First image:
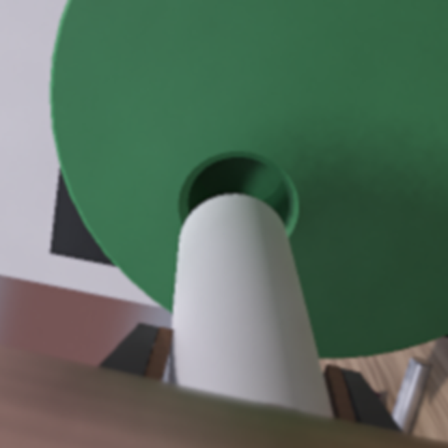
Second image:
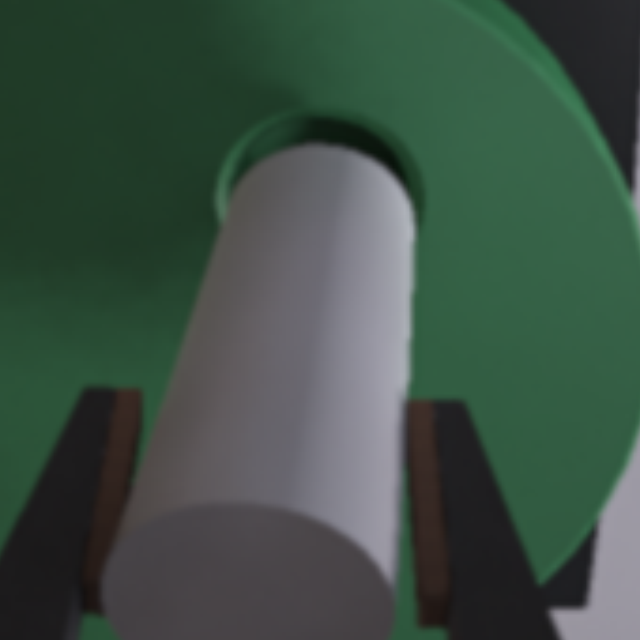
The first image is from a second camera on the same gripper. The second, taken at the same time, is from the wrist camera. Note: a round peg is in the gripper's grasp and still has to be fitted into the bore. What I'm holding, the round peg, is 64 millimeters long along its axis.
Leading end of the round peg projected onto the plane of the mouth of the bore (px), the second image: [322, 187]
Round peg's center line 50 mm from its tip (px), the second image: [269, 495]
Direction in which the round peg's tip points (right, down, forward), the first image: [-0.05, -0.51, 0.86]
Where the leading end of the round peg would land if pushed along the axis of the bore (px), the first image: [235, 216]
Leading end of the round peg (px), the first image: [233, 245]
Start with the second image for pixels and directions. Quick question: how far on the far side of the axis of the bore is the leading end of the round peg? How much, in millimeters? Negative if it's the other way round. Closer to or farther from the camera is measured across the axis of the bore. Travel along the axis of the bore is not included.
-1.9
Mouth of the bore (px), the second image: [320, 202]
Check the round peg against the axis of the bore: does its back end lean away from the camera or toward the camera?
Away
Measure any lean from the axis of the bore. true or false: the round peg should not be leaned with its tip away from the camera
false
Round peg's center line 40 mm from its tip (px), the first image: [243, 360]
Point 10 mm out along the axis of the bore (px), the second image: [318, 233]
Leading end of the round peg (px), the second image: [319, 227]
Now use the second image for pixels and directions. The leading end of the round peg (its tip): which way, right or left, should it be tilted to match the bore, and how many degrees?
Left, 3°
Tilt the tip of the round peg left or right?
Left
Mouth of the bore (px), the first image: [238, 207]
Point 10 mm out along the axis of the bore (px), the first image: [236, 229]
